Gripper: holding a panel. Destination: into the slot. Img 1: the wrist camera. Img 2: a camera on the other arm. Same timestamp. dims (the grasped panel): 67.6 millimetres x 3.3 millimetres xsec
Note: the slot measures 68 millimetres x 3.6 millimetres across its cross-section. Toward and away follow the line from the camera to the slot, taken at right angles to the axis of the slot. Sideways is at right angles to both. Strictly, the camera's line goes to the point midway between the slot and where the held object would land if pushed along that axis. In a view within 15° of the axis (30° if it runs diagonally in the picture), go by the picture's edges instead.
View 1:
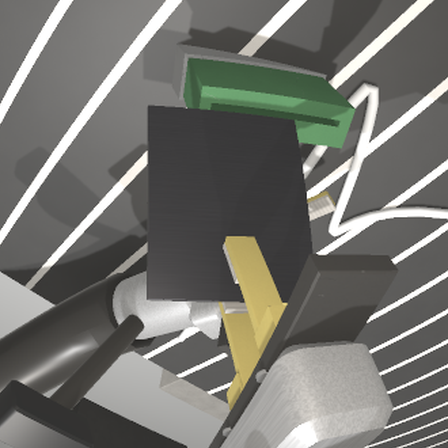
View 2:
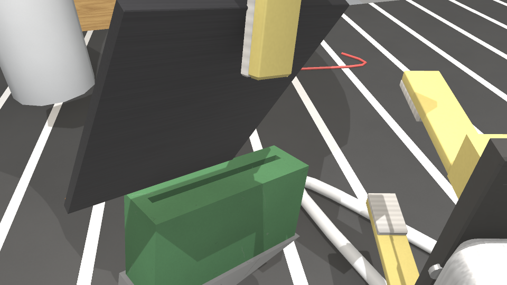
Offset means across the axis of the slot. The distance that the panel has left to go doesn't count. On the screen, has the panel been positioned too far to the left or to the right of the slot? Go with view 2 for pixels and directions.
It has been positioned too far to the left.

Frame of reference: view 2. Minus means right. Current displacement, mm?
24.2 mm

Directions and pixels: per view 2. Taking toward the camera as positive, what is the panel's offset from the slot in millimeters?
17.2 mm

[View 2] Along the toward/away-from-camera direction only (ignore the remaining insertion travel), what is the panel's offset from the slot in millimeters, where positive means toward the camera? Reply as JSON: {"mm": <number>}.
{"mm": 17.2}

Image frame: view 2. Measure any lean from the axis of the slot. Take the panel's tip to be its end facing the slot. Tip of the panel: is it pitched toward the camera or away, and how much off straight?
Away, 25.7°

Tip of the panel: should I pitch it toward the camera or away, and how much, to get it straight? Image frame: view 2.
Toward, 25.7°

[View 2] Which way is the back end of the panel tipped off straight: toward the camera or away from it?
The back end is tipped toward the camera.

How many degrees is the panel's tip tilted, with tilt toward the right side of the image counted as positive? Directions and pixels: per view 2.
-17.3°
